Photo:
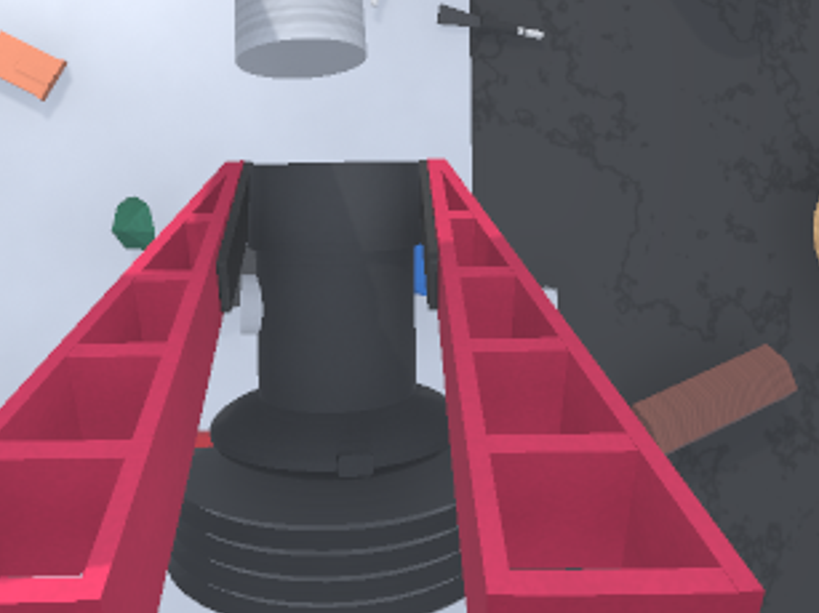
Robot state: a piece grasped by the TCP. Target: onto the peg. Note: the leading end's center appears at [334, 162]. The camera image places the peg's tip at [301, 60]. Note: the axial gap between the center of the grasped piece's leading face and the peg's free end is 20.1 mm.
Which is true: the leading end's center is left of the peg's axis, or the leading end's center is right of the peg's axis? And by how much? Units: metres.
0.005 m right
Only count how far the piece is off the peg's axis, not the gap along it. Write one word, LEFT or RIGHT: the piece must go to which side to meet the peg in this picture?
LEFT
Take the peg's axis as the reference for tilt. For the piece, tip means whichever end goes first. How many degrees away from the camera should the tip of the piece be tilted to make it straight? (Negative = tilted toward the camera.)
10°
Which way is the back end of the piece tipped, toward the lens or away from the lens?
Away from the lens
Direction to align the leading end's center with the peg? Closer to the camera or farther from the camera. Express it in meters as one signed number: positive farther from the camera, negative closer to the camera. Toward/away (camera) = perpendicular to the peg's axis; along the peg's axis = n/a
-0.001
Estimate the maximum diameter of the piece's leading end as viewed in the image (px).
169
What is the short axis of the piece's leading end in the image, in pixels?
2
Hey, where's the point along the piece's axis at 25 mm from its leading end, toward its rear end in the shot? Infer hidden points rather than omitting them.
[336, 303]
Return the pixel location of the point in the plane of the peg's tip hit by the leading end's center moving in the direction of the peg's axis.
[328, 59]
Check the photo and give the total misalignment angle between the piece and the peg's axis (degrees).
10
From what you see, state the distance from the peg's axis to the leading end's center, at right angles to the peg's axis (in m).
0.005
